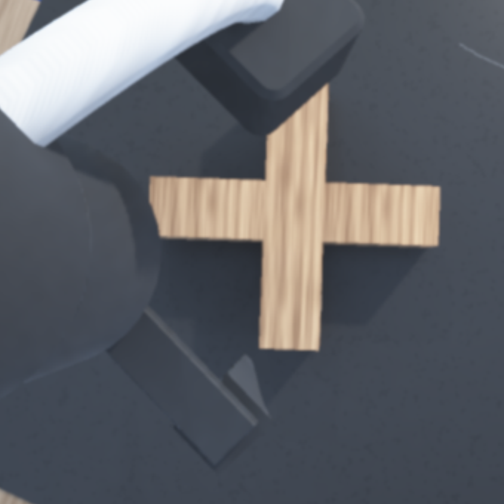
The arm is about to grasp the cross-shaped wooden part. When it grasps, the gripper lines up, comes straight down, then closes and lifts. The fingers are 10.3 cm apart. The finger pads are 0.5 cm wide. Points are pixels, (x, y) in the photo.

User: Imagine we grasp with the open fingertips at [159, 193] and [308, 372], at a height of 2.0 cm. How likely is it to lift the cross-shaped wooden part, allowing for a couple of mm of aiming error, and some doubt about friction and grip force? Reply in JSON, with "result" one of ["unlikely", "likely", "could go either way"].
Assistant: {"result": "unlikely"}
